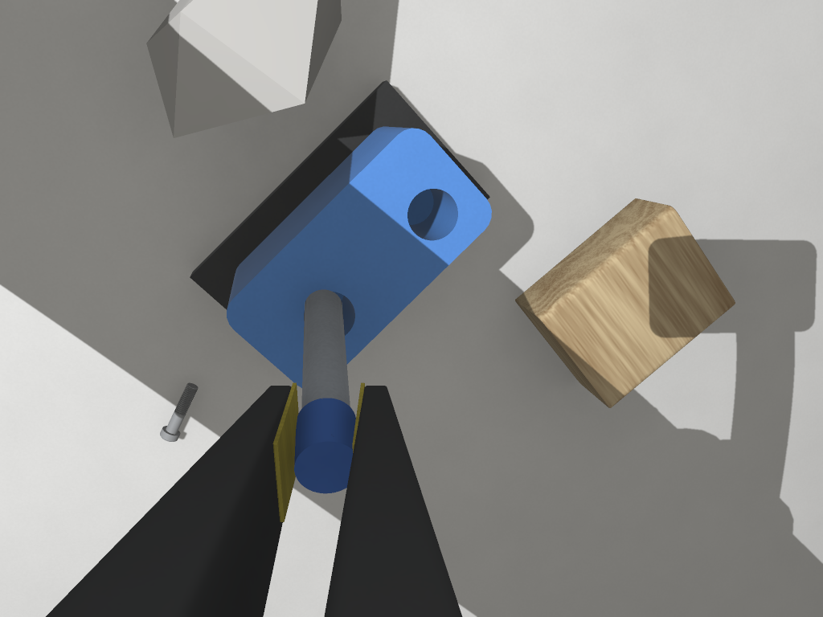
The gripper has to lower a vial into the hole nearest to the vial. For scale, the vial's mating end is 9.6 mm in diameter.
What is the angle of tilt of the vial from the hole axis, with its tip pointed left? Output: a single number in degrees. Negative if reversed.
-6
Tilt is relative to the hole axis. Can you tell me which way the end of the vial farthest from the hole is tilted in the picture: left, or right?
Left
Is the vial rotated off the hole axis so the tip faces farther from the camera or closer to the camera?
closer
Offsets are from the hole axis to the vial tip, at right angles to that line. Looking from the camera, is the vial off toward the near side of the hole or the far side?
Near side
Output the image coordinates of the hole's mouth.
[329, 316]
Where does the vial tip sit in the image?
[323, 304]
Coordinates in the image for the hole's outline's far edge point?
[336, 339]
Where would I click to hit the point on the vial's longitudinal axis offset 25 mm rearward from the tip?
[324, 353]
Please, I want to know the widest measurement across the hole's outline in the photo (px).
52
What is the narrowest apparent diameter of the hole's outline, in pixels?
49
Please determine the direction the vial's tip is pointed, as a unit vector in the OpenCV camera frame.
[-0.12, -0.45, 0.89]
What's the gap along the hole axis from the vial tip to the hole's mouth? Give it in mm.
1.1 mm
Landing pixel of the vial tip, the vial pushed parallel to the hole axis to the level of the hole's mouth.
[323, 303]
